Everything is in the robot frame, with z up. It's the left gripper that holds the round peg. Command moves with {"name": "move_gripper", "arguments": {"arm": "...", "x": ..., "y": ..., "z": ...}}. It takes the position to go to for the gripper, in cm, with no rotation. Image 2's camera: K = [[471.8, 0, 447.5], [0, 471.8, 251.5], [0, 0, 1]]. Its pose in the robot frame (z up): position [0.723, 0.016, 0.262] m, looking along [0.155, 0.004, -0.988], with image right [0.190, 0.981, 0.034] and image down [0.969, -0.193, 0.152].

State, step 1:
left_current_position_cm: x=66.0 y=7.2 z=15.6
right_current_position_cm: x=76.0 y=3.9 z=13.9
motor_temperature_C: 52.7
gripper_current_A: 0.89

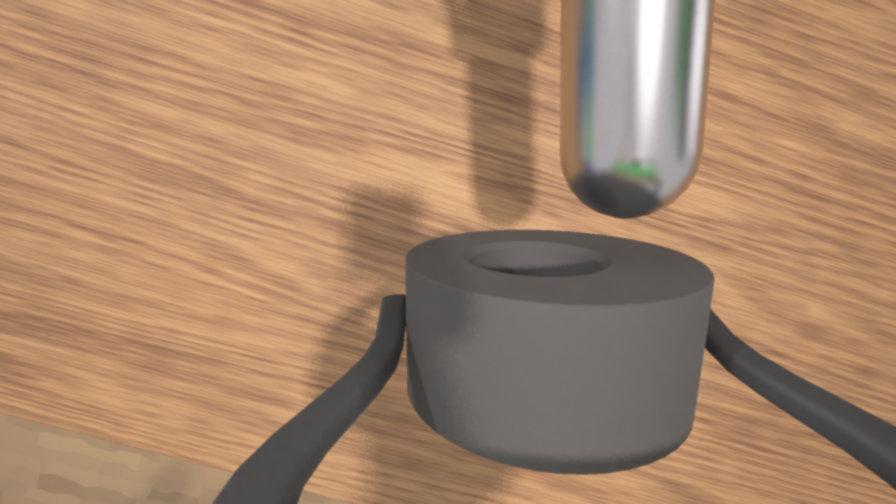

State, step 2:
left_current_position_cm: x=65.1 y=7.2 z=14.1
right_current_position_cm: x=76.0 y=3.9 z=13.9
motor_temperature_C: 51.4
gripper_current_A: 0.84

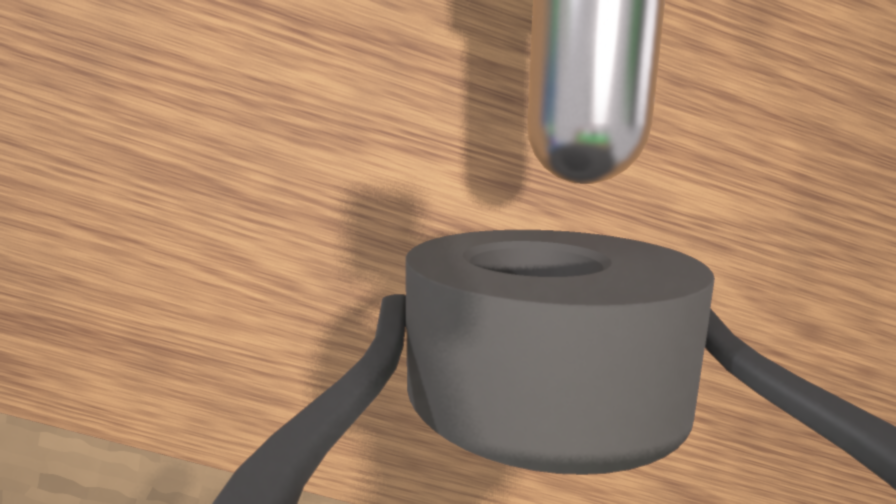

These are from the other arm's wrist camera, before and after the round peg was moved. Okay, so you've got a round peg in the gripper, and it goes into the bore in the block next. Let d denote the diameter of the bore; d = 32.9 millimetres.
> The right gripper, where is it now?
x=76.0 y=3.9 z=13.9
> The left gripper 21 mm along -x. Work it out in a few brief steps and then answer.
Now at x=65.1 y=7.2 z=14.1
Move by x=-2.1 y=0.0 z=0.0
x: 65.1 - 2.1 = 63.0
y: 7.2 + 0.0 = 7.2
z: 14.1 + 0.0 = 14.1
Answer: {"name": "move_gripper", "arguments": {"arm": "left", "x": 63.0, "y": 7.2, "z": 14.1}}
